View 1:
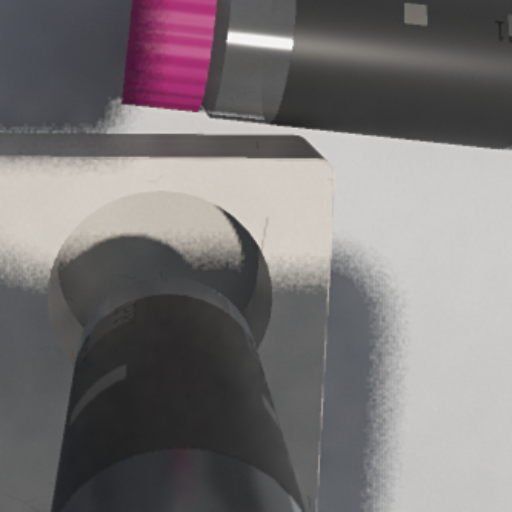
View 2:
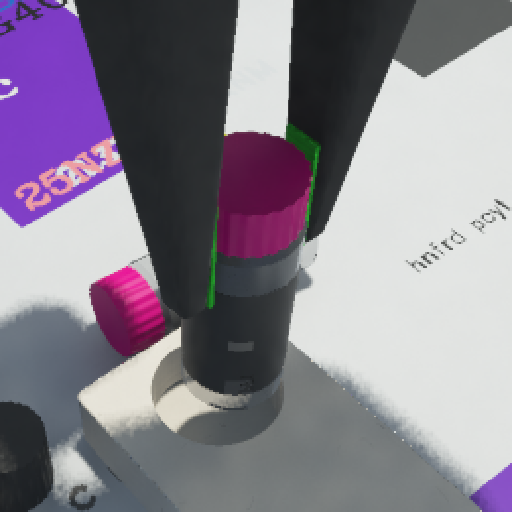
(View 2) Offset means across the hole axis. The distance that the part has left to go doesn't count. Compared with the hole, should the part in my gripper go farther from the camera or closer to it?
It should go farther from the camera.
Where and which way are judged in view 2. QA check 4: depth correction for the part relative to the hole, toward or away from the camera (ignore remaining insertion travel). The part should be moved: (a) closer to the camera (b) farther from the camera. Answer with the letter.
b
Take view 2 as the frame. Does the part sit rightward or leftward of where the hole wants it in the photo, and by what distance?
Rightward, 3.3 mm
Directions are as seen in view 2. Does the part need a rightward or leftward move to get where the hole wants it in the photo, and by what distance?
Leftward, 3.3 mm
